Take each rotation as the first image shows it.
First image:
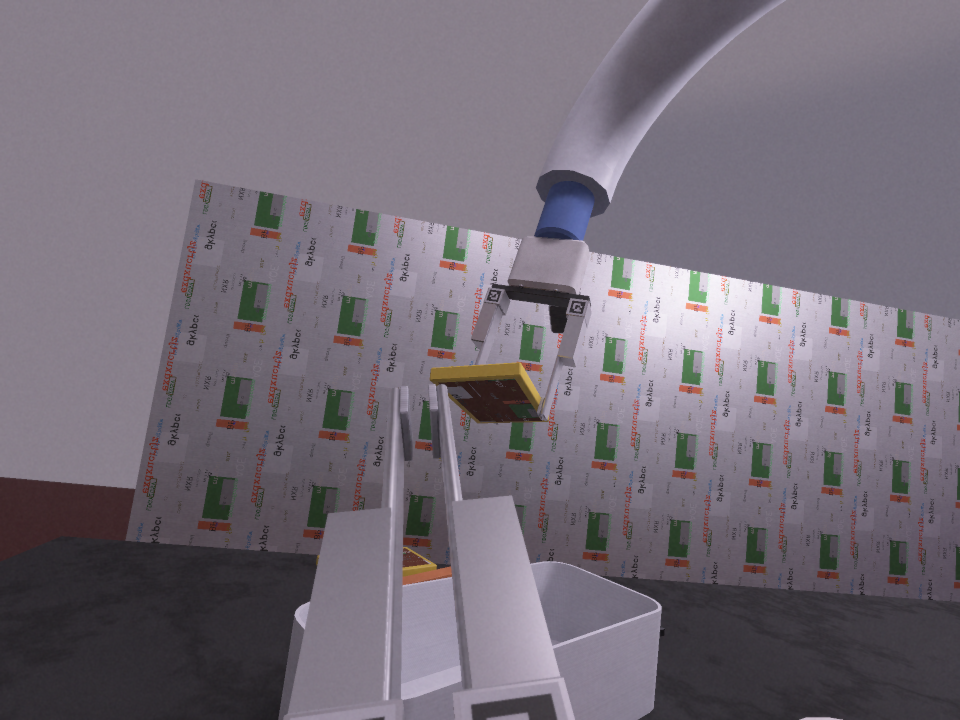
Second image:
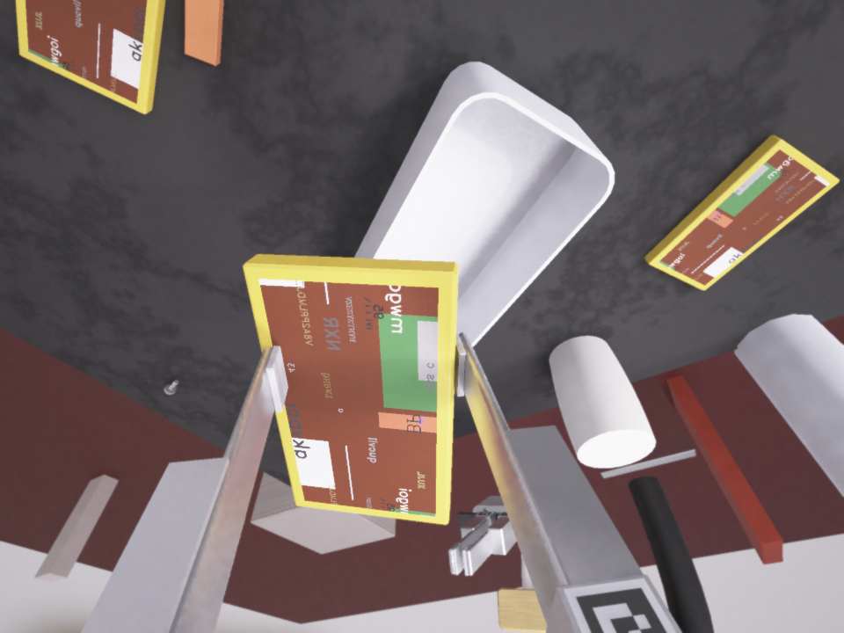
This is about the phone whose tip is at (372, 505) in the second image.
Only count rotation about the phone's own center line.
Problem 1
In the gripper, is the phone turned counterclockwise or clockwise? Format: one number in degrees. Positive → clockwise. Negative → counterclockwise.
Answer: -15
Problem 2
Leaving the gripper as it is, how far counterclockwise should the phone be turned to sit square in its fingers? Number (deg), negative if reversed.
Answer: -15
